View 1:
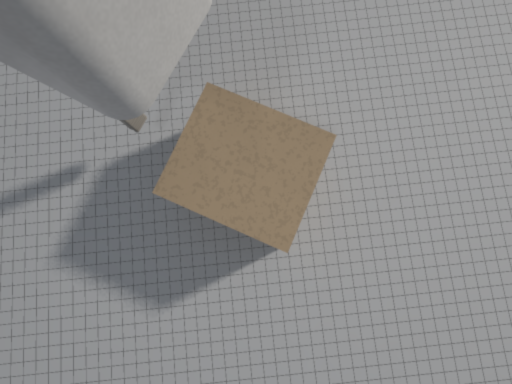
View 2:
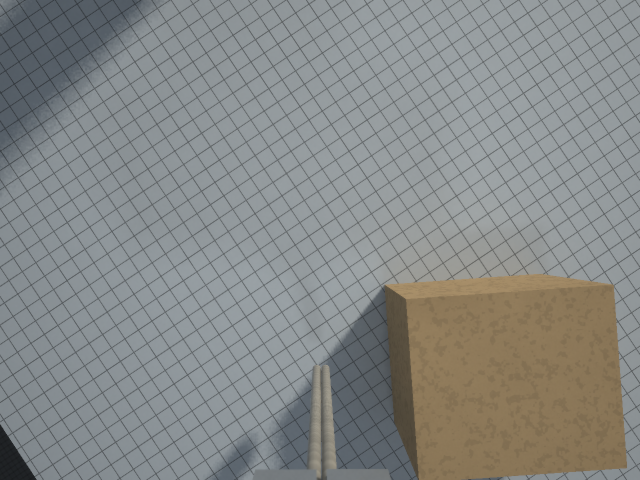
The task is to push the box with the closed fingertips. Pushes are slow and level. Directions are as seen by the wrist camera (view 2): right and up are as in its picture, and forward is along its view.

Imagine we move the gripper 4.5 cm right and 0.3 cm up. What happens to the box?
It slides along with almost no turn.

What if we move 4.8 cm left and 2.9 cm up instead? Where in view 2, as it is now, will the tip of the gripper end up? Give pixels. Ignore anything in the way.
(210, 310)
